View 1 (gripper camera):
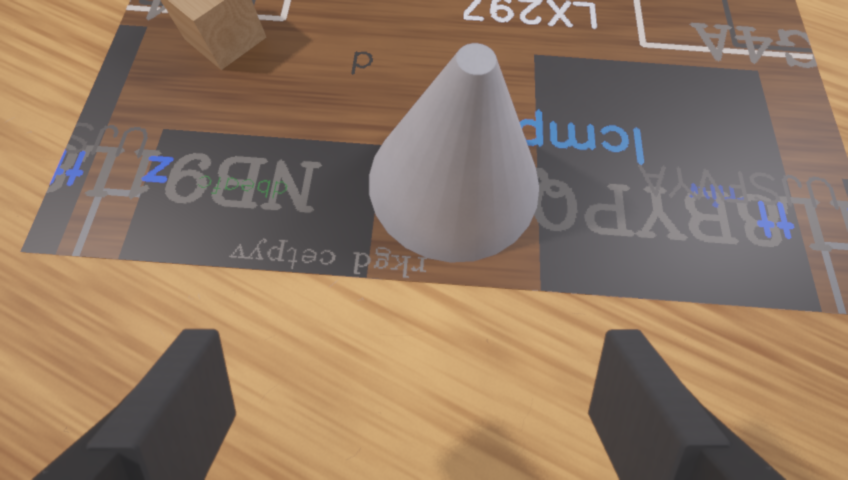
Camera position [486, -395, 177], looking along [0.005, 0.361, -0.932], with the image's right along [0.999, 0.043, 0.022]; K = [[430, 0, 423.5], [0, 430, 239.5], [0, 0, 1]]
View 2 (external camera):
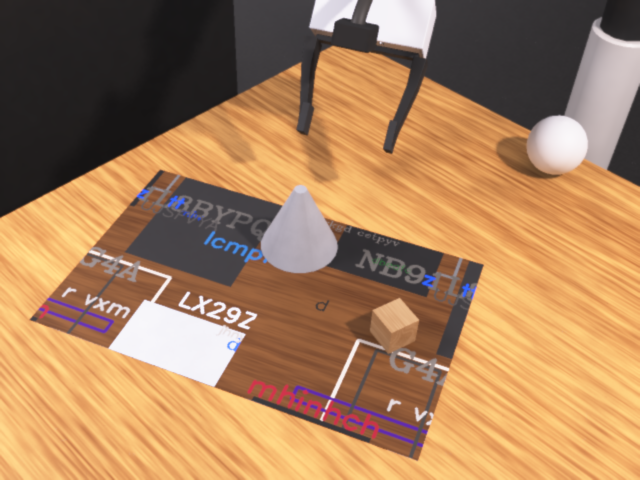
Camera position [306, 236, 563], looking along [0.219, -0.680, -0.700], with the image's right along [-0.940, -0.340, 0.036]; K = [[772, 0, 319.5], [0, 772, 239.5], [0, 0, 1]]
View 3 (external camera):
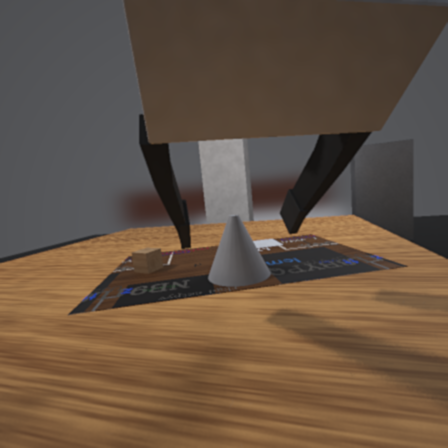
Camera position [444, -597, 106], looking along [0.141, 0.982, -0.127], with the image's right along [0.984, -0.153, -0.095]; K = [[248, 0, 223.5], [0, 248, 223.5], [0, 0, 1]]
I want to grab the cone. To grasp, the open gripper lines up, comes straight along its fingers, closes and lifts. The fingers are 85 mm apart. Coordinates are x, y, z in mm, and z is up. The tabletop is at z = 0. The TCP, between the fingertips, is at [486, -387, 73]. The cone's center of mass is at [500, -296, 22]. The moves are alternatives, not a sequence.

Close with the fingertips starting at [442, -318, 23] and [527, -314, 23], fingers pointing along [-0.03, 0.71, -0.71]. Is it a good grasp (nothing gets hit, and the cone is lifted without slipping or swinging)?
No.

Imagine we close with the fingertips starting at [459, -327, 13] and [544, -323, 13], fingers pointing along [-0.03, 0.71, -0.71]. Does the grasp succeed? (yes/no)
no
